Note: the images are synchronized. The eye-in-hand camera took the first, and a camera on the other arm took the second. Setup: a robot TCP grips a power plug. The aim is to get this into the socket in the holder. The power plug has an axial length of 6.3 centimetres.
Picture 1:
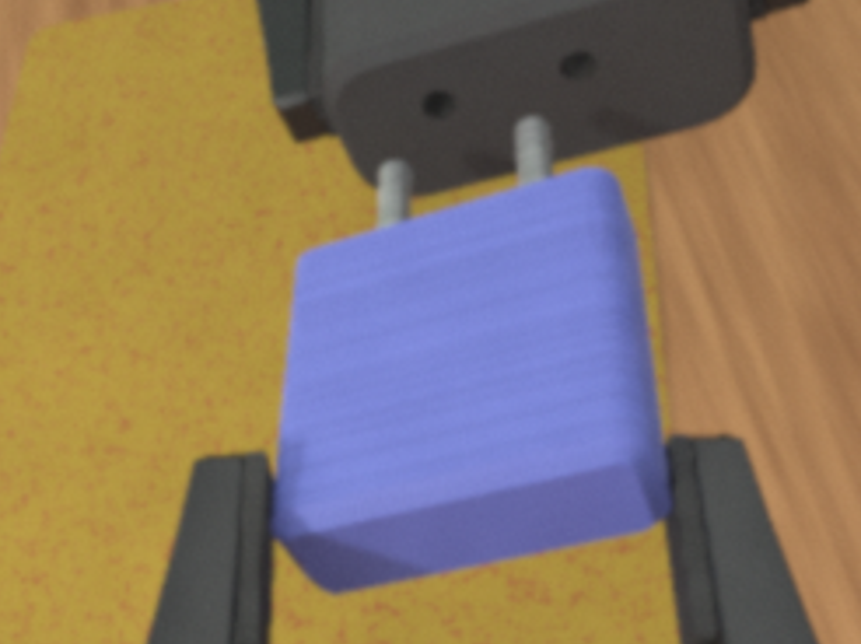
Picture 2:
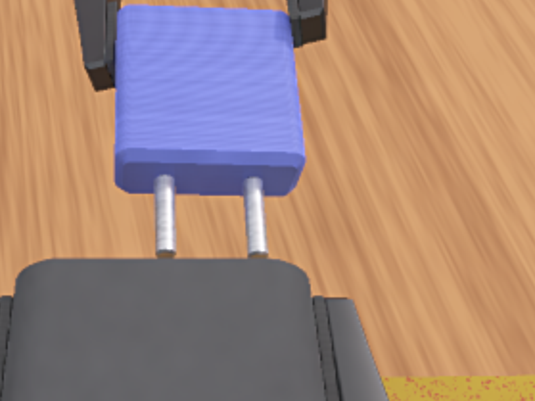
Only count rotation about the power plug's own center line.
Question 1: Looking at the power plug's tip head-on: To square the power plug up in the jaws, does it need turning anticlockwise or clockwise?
anticlockwise
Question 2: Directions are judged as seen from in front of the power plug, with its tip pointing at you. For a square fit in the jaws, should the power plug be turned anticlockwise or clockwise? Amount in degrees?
anticlockwise, 18.6°
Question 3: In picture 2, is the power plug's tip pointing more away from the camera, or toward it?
toward
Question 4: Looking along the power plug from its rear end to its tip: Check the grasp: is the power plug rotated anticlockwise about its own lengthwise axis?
yes
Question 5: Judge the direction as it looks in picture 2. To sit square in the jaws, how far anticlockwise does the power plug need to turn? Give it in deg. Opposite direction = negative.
18.6
